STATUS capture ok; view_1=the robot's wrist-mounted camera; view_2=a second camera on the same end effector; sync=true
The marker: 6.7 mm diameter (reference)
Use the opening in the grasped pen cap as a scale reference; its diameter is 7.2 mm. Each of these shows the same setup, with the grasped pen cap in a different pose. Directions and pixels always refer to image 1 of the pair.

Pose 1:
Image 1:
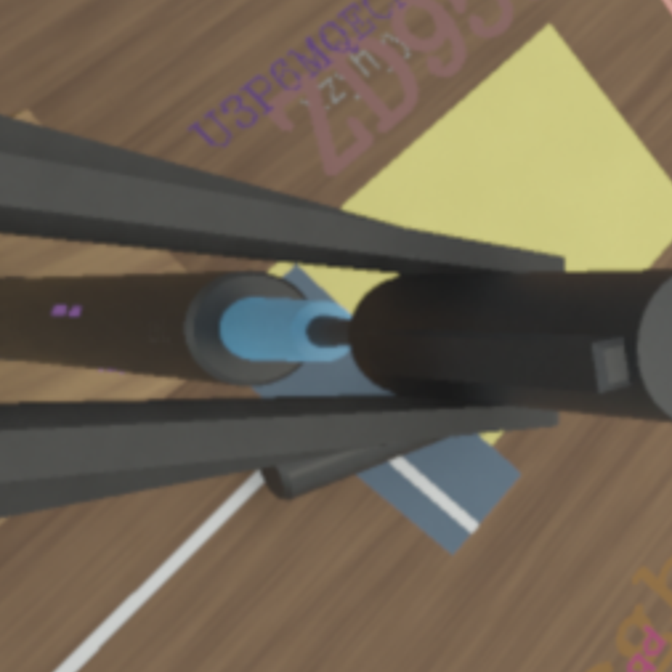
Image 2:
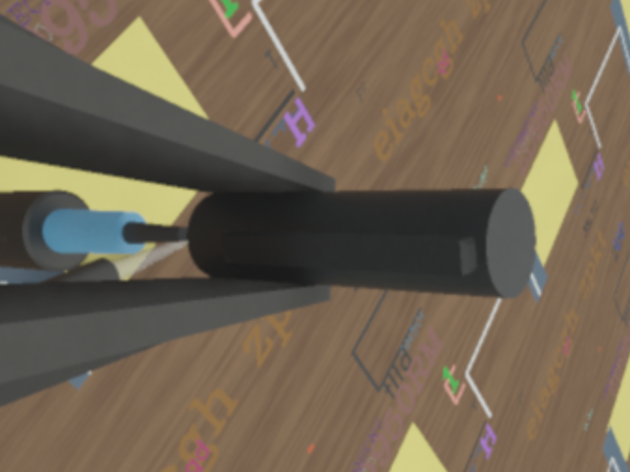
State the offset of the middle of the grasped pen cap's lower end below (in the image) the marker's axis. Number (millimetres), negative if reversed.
0.0

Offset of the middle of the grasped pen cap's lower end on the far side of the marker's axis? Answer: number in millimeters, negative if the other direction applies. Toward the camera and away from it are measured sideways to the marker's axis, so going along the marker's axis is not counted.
0.0
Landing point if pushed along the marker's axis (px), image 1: [376, 333]

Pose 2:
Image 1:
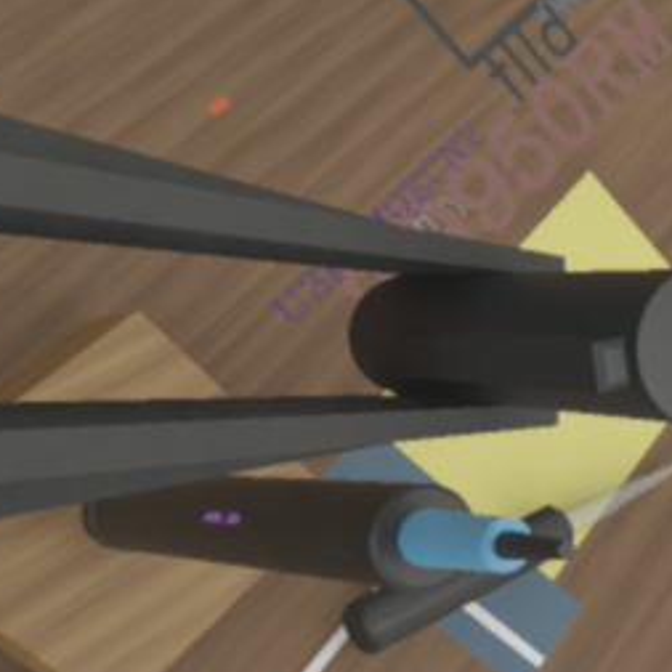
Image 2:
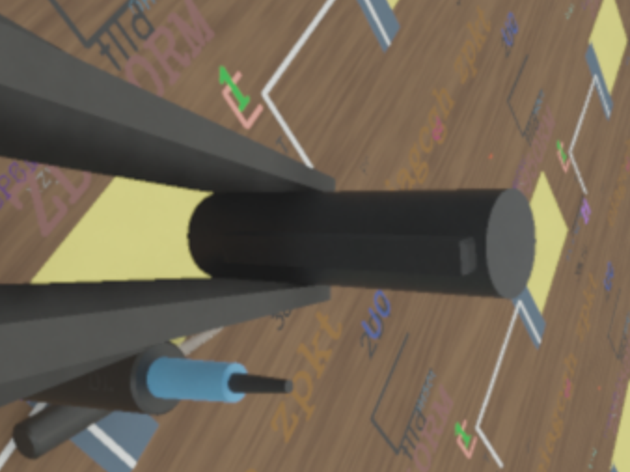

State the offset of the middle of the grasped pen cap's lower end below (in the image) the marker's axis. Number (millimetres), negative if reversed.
-20.8

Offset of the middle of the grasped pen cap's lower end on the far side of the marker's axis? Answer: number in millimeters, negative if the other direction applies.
-19.7
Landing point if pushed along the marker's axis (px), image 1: [388, 337]

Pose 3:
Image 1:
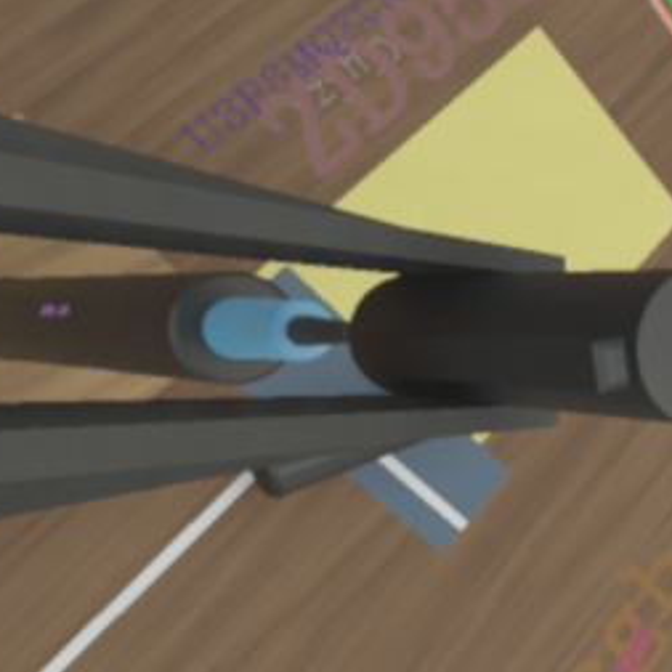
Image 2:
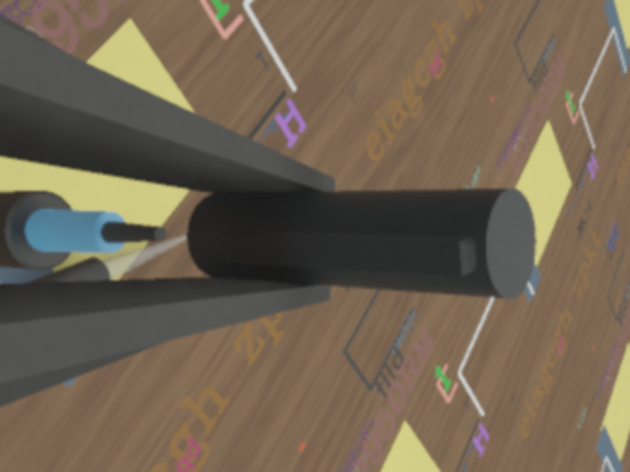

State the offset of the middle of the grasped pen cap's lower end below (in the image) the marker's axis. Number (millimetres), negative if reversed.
0.0

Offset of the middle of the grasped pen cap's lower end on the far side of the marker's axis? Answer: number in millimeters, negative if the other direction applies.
0.0
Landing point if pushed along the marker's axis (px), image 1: [353, 332]

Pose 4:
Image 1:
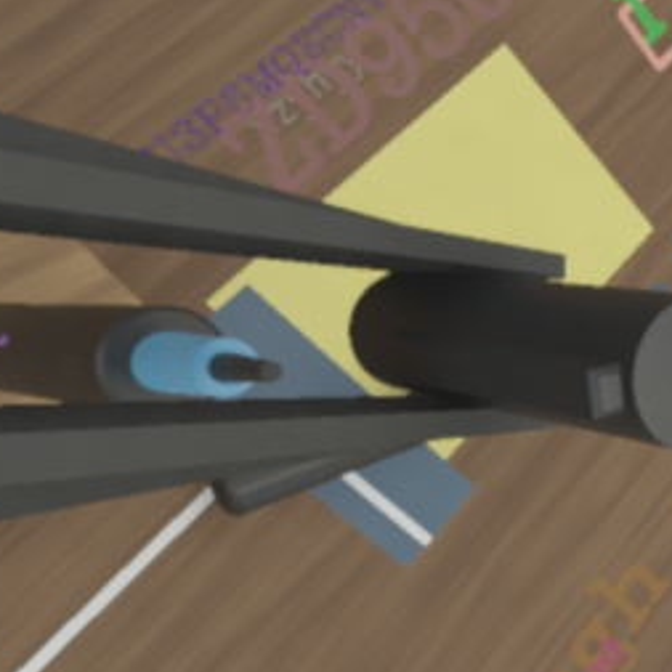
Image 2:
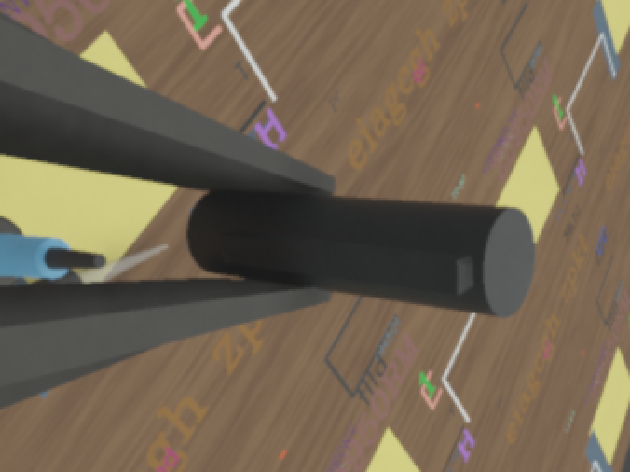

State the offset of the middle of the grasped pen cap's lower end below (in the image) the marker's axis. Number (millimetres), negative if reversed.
-4.8

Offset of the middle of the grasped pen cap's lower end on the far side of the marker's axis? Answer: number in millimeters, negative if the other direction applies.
3.9
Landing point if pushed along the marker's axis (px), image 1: [319, 326]
